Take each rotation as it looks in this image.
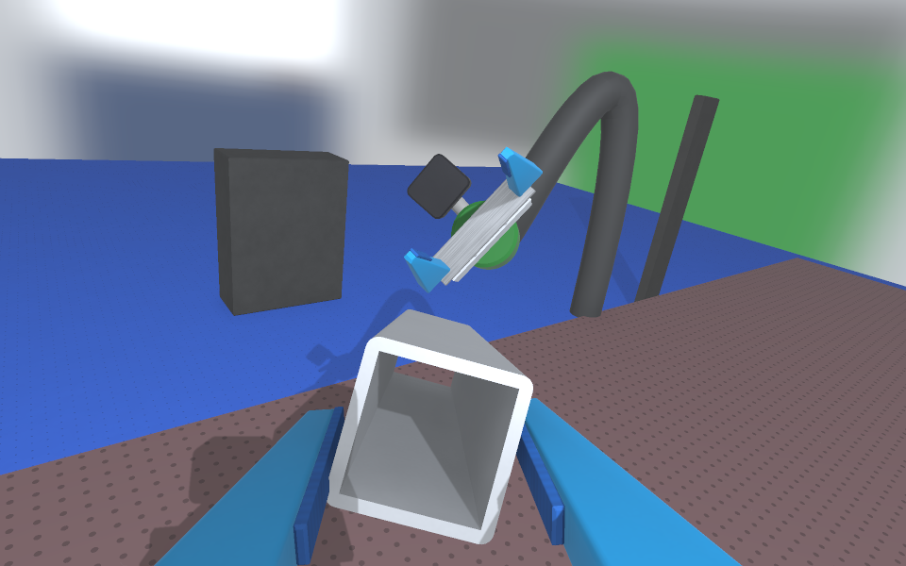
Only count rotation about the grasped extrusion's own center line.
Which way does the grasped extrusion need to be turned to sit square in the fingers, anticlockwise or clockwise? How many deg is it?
anticlockwise, 18°
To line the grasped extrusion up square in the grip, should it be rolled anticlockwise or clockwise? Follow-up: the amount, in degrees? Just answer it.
anticlockwise, 18°
